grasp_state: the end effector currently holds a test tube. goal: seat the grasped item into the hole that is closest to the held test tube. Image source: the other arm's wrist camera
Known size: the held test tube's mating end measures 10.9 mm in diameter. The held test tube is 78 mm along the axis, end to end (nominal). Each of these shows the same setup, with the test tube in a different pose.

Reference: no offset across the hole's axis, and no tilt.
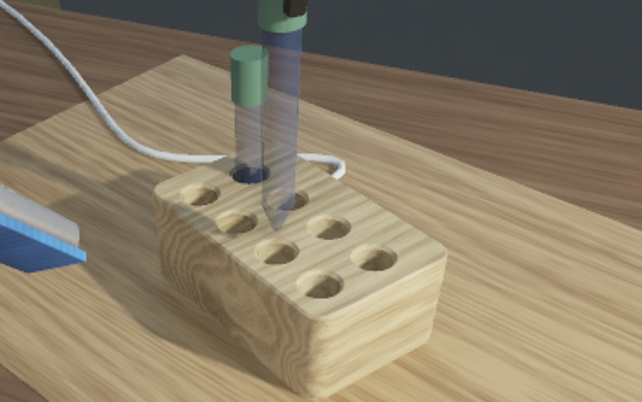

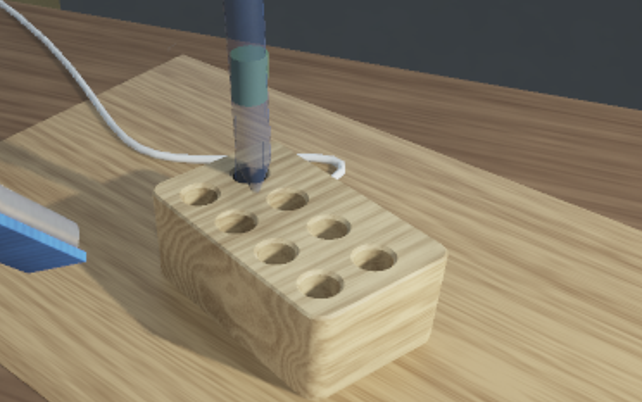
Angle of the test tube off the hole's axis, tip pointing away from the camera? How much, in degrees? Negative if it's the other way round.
-5

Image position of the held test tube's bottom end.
(255, 190)

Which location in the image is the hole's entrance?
(276, 251)

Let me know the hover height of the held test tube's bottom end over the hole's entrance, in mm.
24.3

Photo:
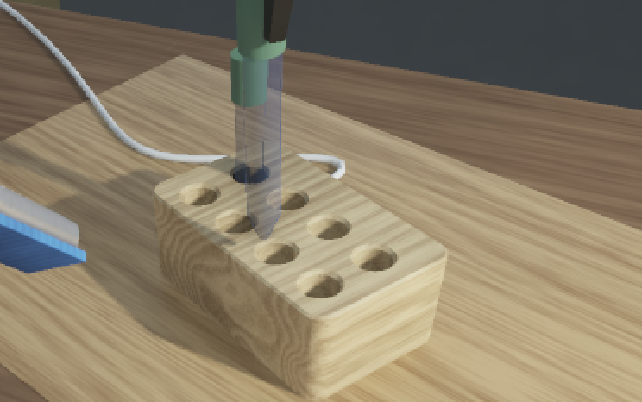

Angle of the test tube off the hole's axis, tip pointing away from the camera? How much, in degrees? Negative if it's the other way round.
6

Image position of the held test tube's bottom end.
(263, 238)

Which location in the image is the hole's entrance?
(276, 251)

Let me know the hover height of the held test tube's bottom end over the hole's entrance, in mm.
6.5

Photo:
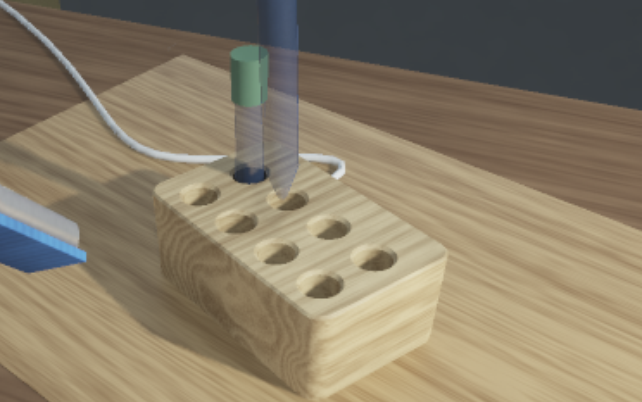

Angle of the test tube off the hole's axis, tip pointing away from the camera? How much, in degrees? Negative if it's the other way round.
-7

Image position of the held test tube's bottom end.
(282, 197)

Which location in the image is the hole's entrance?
(276, 251)

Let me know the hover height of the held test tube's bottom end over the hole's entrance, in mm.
22.6

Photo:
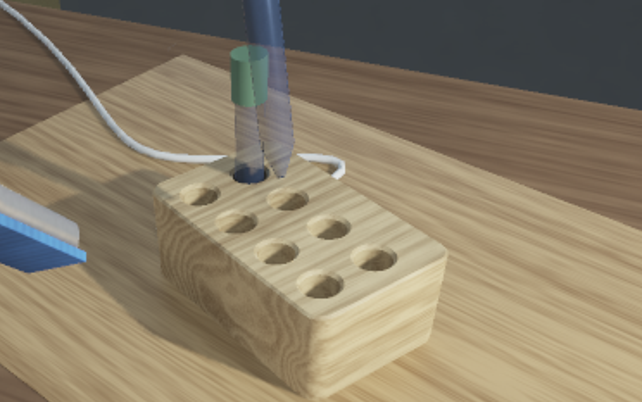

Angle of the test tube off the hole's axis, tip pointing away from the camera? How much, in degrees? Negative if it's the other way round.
-19

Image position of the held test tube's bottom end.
(281, 177)

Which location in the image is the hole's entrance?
(276, 251)

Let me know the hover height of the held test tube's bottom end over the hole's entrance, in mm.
22.8

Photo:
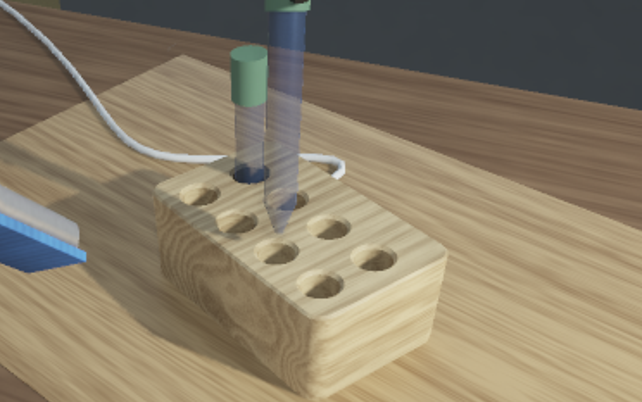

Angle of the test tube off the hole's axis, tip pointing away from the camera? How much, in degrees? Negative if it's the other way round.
-18

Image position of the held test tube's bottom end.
(278, 232)

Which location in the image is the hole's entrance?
(276, 251)

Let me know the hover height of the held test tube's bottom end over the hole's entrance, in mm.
8.4
